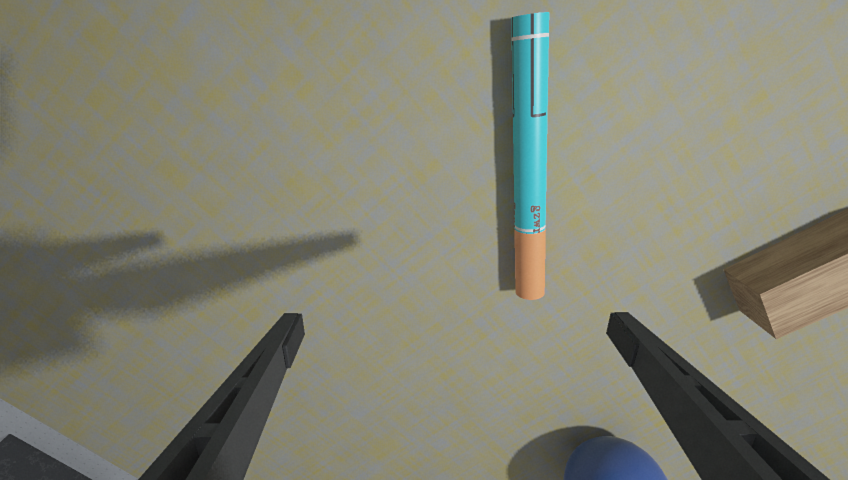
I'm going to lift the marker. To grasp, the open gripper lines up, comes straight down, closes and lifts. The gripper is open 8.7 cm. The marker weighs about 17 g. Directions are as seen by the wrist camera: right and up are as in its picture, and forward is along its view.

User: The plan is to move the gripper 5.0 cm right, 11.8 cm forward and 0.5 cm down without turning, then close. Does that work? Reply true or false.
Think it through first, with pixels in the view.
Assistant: Open fingertips: [450, 290] and [600, 289]
Their height above the table: 0.6 cm
Way in: clear.
The fingers overlap it by 1.0 cm from their tips.
Width at the pads: 1.6 cm
Once gripped, the pads press on it head-on.
Weight: about 17 g
Center of mass: [530, 173], 6.9 cm horizontally from the middle of where it's gripped
The pads can hold that.
Answer: true

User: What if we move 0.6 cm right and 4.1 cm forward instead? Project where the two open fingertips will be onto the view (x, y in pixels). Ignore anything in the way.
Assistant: [349, 301] and [573, 300]

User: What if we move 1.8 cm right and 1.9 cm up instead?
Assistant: [365, 258] and [669, 257]

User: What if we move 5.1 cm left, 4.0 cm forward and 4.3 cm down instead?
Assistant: [203, 412] and [429, 411]
